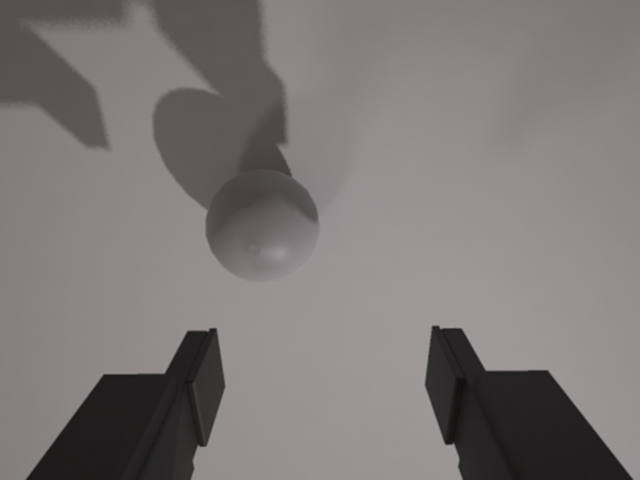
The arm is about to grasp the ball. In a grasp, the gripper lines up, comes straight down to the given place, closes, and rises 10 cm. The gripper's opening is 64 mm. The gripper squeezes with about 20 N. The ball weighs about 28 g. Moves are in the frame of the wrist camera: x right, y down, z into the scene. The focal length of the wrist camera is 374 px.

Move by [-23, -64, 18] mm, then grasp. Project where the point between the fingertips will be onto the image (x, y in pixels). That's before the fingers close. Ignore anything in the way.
[259, 162]

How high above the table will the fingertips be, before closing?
28 mm

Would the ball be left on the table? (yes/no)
yes

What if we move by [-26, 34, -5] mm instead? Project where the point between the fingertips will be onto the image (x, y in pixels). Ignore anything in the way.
[236, 475]

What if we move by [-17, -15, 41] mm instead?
[283, 290]

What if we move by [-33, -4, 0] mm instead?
[219, 344]

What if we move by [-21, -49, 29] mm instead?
[269, 207]
